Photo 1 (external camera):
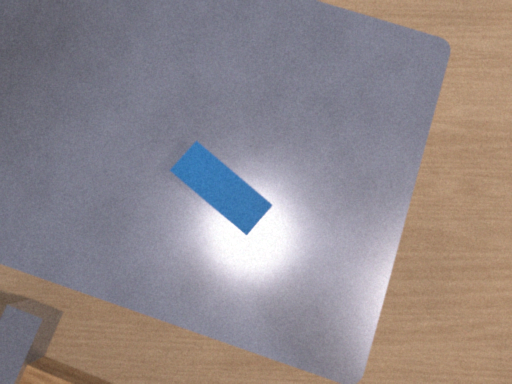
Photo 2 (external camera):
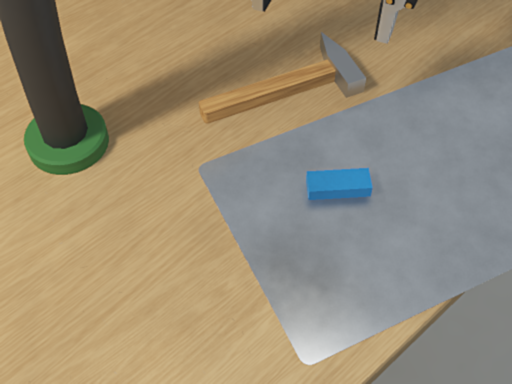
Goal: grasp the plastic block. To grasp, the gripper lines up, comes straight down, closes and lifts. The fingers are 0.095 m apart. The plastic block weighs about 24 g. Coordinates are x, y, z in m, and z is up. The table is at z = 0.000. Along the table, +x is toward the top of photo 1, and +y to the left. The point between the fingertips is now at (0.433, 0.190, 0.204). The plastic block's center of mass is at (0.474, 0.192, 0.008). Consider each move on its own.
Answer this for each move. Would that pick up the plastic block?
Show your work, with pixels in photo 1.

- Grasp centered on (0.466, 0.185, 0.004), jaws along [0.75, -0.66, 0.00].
Open fingertips: (184, 256) and (278, 151)
Their height above the table: 0.004 m
Way in: clear.
The fingers overlap it by 0.011 m from their tips.
Width at the pads: 0.026 m
Once gripped, the pads press on it head-on.
Weight: about 24 g
Center of mass: (221, 189), 0.011 m horizontally from the middle of where it's gripped
The pads can hold that.
Answer: Yes

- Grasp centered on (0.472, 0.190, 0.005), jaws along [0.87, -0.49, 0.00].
Open fingertips: (189, 255) and (259, 134)
Their height above the table: 0.005 m
Way in: clear.
The fingers overlap it by 0.011 m from their tips.
Width at the pads: 0.029 m
Once gripped, the pads press on it head-on.
Weight: about 24 g
Center of mass: (221, 189), 0.003 m horizontally from the middle of where it's gripped
The pads can hold that.
Answer: Yes
